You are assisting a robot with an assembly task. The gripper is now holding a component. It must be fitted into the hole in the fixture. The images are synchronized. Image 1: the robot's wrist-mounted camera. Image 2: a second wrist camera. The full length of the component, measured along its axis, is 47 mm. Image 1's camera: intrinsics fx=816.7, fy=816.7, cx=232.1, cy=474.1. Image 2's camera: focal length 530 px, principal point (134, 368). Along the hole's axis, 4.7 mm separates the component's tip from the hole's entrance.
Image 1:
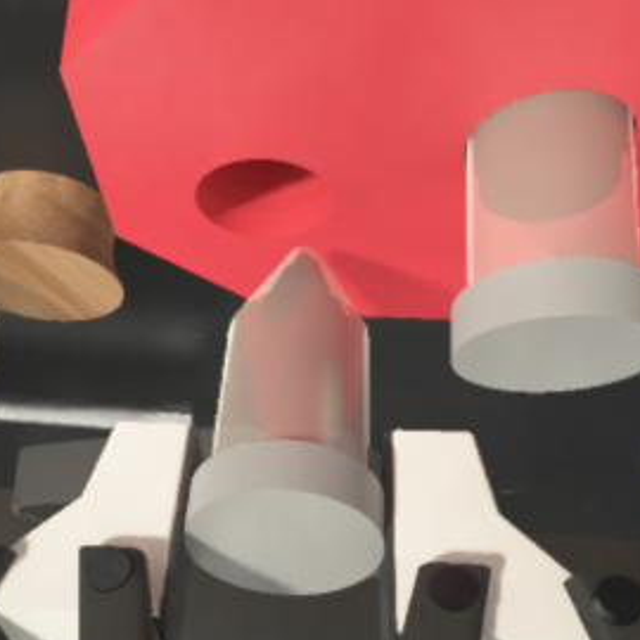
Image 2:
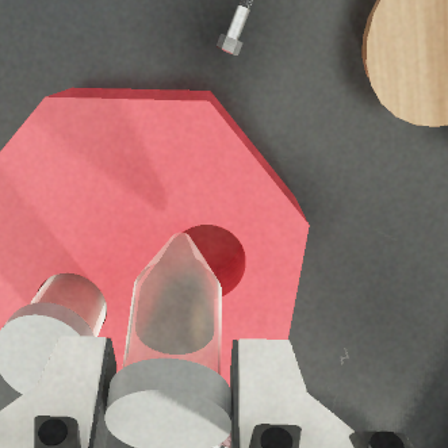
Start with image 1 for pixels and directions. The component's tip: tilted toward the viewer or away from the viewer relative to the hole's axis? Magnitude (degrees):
22° away

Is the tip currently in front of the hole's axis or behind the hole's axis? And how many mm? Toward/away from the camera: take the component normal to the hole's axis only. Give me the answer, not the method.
6.8 mm behind
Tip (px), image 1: (304, 259)
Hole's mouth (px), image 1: (263, 201)
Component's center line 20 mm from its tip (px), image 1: (296, 362)
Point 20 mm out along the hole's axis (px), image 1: (255, 339)
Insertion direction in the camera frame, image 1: [0.06, -0.97, 0.24]
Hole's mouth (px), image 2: (205, 263)
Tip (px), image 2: (180, 240)
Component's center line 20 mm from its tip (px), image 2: (176, 306)
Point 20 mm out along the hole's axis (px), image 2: (203, 299)
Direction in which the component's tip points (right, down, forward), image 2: [0.10, -0.81, 0.58]
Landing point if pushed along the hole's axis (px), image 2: (182, 233)
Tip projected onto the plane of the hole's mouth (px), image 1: (305, 230)

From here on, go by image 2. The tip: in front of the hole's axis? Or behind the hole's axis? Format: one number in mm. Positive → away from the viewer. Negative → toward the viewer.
-6.7

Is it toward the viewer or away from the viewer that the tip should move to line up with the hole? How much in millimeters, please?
6.7 mm away
